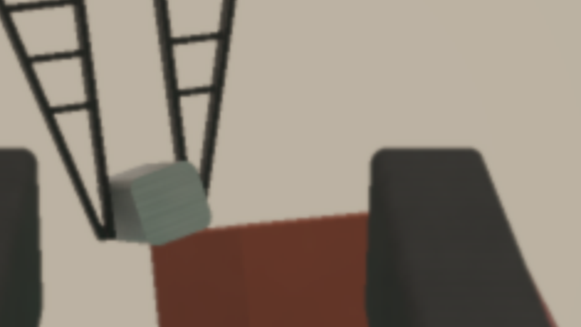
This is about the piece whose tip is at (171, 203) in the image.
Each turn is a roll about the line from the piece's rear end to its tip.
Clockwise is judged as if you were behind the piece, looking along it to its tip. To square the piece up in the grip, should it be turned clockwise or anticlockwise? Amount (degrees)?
11° anticlockwise
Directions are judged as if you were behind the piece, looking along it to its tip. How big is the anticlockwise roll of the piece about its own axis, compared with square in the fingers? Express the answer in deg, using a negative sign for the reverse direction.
-11
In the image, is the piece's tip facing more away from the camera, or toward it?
Toward
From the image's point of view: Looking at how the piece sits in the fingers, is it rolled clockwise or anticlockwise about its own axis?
Anticlockwise
